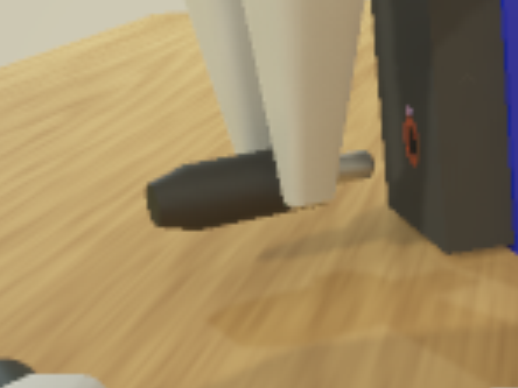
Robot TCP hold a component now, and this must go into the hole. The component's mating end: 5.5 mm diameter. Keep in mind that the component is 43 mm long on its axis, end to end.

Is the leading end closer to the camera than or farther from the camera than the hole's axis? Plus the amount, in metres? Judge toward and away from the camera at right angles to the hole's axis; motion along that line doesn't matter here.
Can't tell exactly from this view: probably between 0.001 m farther and 0.012 m farther. A closer look or another angle would help.
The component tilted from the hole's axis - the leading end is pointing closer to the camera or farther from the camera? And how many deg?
Farther, 12 deg
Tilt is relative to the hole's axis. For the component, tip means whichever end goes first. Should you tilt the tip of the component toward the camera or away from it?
toward
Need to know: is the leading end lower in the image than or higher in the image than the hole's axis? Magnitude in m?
Lower, 0.003 m
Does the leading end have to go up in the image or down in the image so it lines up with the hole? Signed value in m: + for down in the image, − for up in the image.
-0.003
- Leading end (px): (370, 163)
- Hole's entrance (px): (411, 141)
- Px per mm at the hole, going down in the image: 5.3
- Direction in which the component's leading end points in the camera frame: [0.89, -0.20, 0.41]
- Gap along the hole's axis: 0.008 m
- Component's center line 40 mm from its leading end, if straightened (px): (158, 192)
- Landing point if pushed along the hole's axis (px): (410, 157)
